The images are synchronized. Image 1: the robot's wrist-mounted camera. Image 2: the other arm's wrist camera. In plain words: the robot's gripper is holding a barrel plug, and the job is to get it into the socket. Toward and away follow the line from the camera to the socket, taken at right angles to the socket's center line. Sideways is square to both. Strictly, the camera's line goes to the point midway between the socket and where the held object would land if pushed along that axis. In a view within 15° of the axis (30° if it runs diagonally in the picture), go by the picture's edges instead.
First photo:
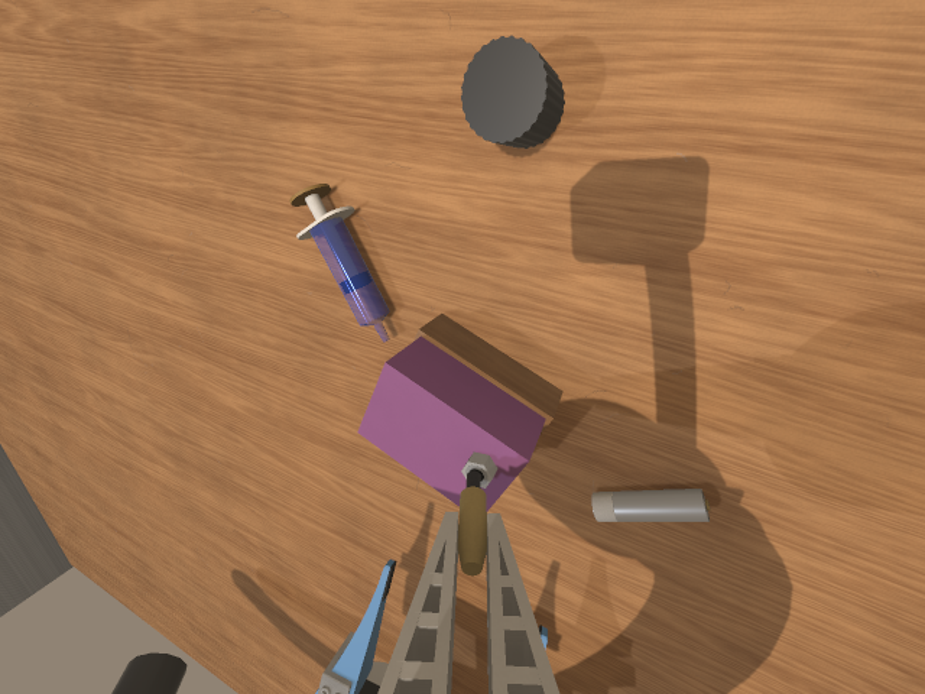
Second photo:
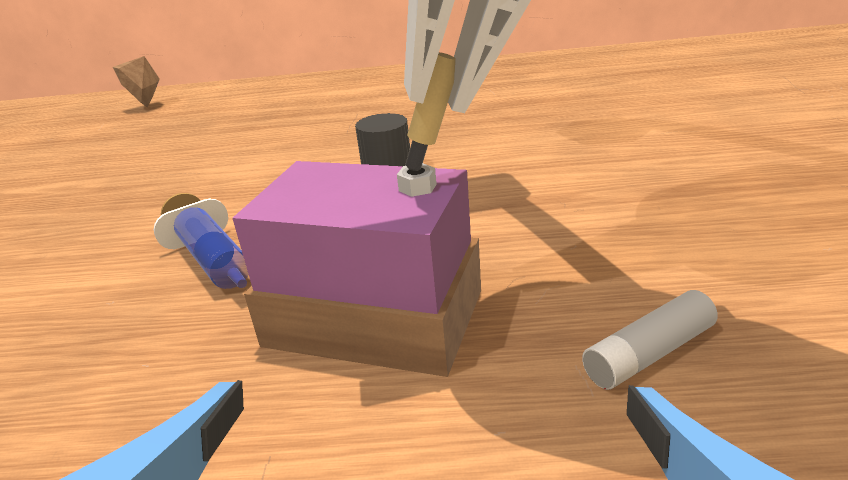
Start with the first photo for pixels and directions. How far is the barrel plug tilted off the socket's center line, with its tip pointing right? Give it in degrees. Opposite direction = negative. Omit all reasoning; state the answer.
-20
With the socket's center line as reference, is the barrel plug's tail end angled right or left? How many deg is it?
20° right
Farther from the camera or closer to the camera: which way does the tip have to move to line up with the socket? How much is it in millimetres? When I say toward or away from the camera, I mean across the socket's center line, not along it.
0.3 mm farther
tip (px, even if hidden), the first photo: (473, 474)
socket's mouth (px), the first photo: (476, 475)
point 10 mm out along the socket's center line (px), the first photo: (466, 493)
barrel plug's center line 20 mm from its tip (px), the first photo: (472, 516)
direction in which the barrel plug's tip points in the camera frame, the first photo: [0.04, -0.43, 0.90]
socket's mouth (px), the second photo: (416, 171)
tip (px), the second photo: (412, 168)
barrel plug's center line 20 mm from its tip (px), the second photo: (429, 112)
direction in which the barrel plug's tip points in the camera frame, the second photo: [-0.27, 0.84, 0.47]
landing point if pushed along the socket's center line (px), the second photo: (412, 170)
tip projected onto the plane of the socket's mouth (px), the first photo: (474, 473)
